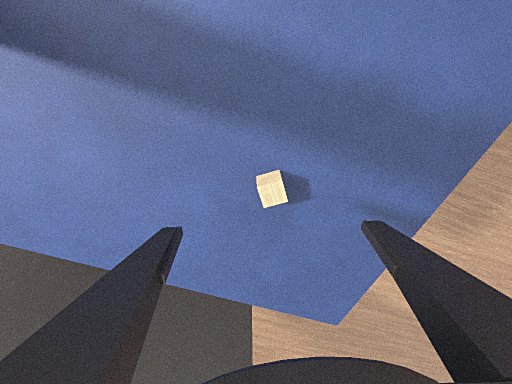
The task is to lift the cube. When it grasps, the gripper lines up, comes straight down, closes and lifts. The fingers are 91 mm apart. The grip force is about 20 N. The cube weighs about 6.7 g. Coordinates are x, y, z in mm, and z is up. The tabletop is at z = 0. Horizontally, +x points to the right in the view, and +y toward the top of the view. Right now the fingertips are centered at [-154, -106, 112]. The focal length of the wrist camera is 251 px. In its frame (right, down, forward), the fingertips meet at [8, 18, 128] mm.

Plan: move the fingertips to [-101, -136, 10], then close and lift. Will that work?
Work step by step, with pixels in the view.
Open fingertips: [269, 189] and [367, 186]
Their height above the table: 10 mm
Way in: a finger hits the cube at [268, 197].
Answer: No
